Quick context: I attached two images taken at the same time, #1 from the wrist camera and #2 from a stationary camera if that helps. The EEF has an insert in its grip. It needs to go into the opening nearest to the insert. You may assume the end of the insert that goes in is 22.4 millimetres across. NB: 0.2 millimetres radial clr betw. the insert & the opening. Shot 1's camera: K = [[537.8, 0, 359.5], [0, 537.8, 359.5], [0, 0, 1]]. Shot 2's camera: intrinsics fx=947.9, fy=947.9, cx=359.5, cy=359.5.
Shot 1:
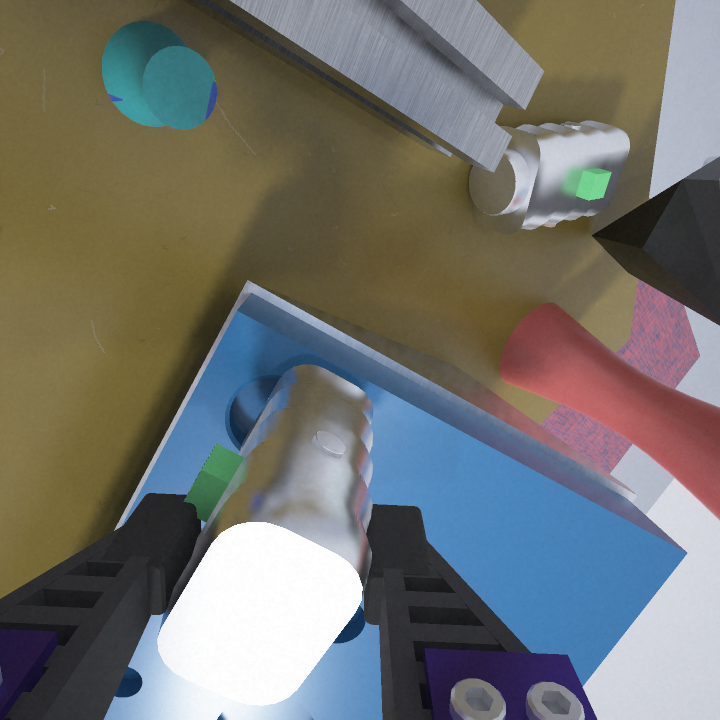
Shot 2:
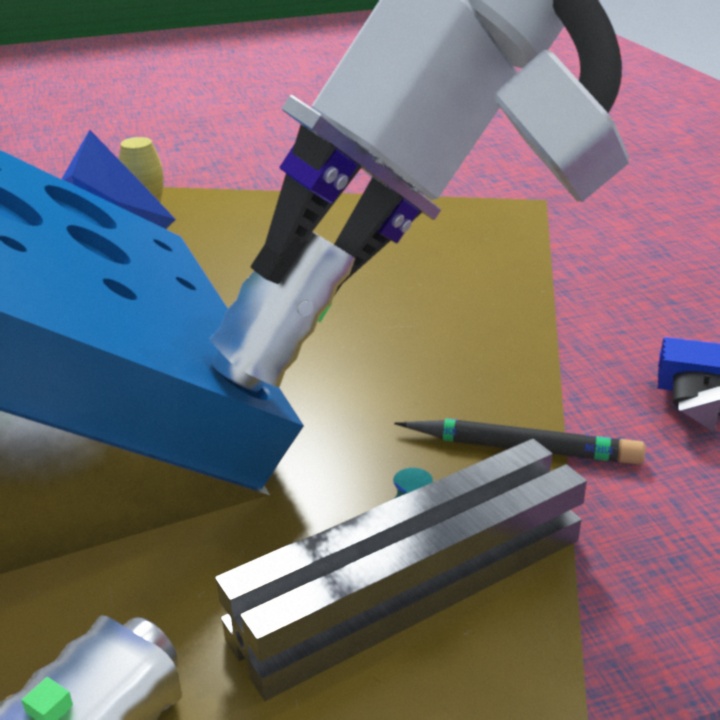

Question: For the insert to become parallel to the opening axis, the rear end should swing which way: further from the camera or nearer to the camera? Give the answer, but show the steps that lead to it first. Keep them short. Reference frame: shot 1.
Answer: If it were straight, the insert would be seen about 21° from end-on
It's seen about 27° from end-on
Its rear end leans 27 - 21 = 6° further from the camera, so its tip points nearer to the camera
Answer: Nearer

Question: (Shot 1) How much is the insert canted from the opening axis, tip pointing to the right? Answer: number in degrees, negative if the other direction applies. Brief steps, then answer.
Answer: Tip at (308, 422)
50 mm back along its center line: (275, 551)
If it were straight, that would be at (305, 529)
The difference has a component of 28.0 px to the left
At about 5.82 px/mm, that's 28.0 / 5.82 = 4.8 mm
Its rear end leans asin(4.8 / 50) = 6° that way, so its tip points to the right
Answer: 6
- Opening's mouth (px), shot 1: (272, 420)
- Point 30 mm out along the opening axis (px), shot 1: (262, 472)
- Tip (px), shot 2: (235, 376)
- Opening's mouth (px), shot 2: (245, 382)
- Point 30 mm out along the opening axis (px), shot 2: (284, 322)
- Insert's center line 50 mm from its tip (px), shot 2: (300, 269)
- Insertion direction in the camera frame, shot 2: [-0.55, 0.81, 0.23]
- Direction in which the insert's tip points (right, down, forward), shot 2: [-0.53, 0.84, 0.10]
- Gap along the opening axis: 2.2 mm
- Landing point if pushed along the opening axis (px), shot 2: (232, 381)
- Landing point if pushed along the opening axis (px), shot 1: (308, 419)
